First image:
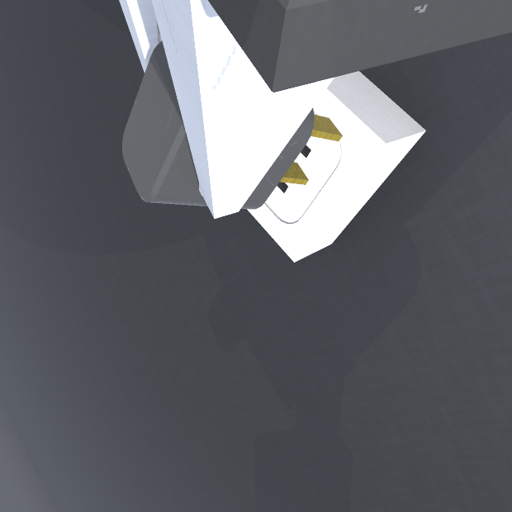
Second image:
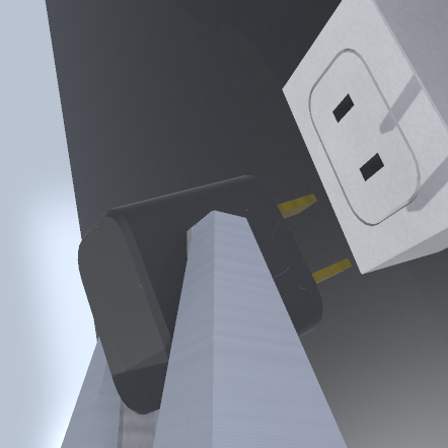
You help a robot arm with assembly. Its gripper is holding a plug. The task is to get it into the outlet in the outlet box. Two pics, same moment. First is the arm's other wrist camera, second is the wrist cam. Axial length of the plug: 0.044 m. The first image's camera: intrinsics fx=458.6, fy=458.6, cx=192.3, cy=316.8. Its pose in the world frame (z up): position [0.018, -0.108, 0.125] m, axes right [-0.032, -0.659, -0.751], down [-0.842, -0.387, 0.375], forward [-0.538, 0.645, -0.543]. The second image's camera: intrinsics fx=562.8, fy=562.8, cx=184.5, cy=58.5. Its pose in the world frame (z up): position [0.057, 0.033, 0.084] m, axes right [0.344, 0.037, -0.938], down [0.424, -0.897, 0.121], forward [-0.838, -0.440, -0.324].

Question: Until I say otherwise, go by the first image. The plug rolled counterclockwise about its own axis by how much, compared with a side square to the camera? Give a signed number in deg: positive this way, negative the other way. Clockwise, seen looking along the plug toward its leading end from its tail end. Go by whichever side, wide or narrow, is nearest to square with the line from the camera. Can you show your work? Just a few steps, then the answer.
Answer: Across its leading end, its midline runs from (300, 176) to (337, 127)
Square to the camera, that would run from (310, 183) to (325, 120)
So it's rolled about 33° clockwise
So: -33
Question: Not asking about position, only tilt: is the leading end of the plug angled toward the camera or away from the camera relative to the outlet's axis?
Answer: Toward
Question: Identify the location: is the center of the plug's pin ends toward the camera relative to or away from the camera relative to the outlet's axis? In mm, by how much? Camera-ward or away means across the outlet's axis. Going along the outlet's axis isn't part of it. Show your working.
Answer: The first image: leading end at (317, 152), outlet at (288, 163)
The second image: leading end at (322, 234), outlet at (356, 137)
Let g be the gap along the axis, d the offset away from the first image's camera, and s the offset downward in the first image
s ≈ -0.5 mm
In the first image it looks -7.1 mm out along the axis: 0.64 g + 0.77 d = -7.1
In the second image it looks 10.3 mm out along the axis: 0.83 g - 0.17 d + 0.54 s = 10.3
Solving: g = 9.3 mm, d = -16.9 mm
So: Toward, 16.9 mm
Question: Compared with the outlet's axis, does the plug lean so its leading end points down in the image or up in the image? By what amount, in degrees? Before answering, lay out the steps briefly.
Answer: Leading end at (317, 152)
30 mm back along its center line: (214, 135)
If it were straight, that would be at (228, 179)
The difference has a component of 47.1 px up in the image
At about 5.2 px/mm, that's 47.1 / 5.2 = 9.1 mm
Its tail end leans asin(9.1 / 30) = 18° that way, so its leading end points down in the image
So: Down, 18°
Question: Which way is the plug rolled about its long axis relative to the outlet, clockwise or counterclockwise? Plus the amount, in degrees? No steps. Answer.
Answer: 0°
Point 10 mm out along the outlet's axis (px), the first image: (264, 171)
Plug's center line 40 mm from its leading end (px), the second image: (144, 301)
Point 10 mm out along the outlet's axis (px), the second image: (311, 145)
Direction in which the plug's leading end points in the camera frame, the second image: [0.80, -0.06, 0.60]
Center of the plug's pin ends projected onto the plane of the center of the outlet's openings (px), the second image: (364, 223)
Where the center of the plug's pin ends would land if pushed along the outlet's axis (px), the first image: (340, 145)
